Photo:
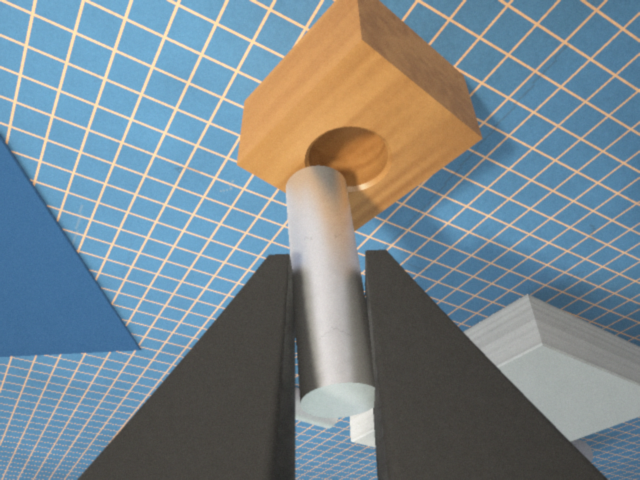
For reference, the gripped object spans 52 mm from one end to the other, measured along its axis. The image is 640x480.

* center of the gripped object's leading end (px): [316, 188]
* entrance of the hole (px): [348, 161]
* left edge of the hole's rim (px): [308, 162]
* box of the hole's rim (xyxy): [308, 129, 388, 189]
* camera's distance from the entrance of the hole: 12.7 cm
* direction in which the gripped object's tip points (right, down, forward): [-0.09, -0.76, 0.64]
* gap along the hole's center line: 2 mm
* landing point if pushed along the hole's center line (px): [316, 183]
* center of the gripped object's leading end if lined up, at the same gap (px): [348, 166]

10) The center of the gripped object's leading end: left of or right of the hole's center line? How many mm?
left, 8 mm

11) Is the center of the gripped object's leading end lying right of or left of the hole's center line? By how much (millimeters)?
left, 8 mm

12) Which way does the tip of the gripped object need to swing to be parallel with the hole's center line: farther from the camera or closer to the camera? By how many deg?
0 degrees

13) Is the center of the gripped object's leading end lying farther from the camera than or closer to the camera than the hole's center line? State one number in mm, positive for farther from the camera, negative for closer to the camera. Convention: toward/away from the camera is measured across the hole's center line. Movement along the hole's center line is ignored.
7

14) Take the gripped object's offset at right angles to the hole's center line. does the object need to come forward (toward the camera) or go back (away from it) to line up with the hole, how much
forward, 7 mm

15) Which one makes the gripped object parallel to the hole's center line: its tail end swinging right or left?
left

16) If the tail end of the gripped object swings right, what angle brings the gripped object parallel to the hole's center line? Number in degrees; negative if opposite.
-4
